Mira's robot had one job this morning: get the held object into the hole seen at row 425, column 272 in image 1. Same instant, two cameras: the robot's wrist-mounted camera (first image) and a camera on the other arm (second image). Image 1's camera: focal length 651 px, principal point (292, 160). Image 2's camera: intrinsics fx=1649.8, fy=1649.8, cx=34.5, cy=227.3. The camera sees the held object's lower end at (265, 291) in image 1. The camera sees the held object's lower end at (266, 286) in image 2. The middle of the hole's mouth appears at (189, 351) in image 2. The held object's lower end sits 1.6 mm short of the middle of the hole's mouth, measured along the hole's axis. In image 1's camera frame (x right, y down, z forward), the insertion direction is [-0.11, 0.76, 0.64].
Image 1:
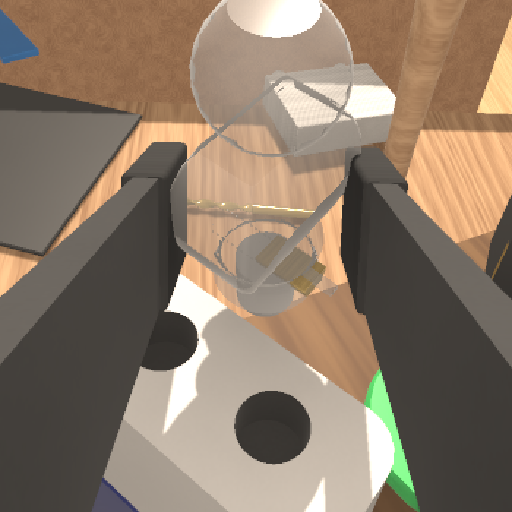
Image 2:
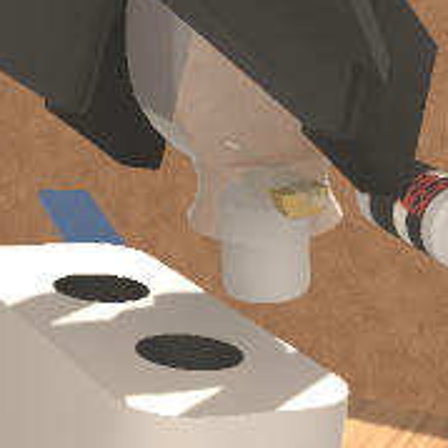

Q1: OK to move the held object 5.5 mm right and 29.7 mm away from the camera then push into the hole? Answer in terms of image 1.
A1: No. That move goes the wrong way. Tilt the held object's upper end 3° right and 10° away from the camera, pivoting on its tip. Shift the held object 5.5 mm right and 29.7 mm toward the camera. Then push it straight in.
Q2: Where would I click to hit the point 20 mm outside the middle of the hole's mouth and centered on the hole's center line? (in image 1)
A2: (283, 365)
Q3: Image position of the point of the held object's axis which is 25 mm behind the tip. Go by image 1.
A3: (267, 227)
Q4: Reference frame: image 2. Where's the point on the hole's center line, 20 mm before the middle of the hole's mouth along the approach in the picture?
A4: (202, 205)
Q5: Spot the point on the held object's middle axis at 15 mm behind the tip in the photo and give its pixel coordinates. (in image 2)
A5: (263, 191)
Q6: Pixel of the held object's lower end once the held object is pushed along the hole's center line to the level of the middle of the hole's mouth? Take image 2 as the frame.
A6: (265, 297)
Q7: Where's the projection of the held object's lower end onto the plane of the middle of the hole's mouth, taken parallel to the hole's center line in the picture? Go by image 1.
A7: (264, 296)
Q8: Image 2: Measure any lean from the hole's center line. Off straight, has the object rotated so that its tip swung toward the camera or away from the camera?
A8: Away from the camera
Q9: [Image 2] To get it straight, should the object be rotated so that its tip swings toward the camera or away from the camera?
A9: Toward the camera
